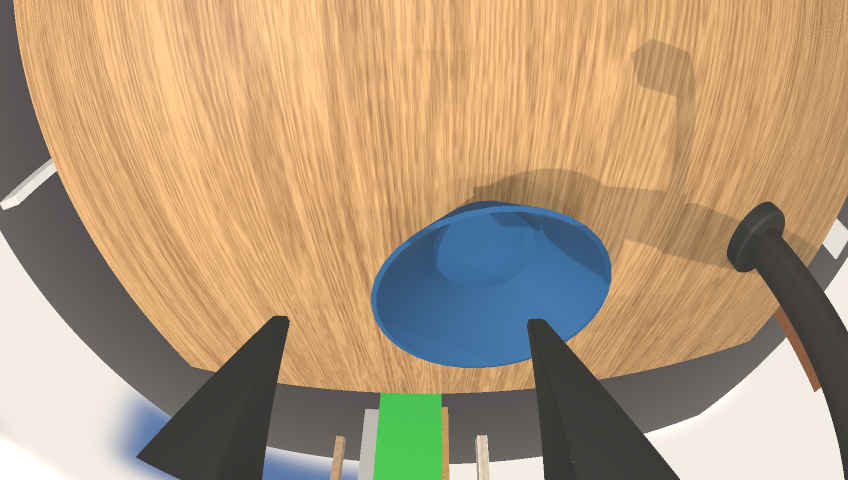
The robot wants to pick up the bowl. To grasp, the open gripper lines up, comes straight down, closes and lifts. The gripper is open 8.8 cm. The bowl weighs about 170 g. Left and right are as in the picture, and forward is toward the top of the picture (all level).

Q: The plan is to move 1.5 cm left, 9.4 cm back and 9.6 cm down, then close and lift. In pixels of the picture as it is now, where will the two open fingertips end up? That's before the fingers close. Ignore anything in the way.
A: (341, 293) and (454, 294)

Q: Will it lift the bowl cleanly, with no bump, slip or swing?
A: No

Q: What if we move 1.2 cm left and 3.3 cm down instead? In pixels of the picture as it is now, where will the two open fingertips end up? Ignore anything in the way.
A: (287, 258) and (485, 258)

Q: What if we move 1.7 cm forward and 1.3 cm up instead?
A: (261, 319) and (549, 323)

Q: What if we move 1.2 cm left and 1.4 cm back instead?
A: (273, 336) and (489, 344)

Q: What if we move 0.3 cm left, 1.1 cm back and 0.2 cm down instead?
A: (291, 330) and (513, 334)
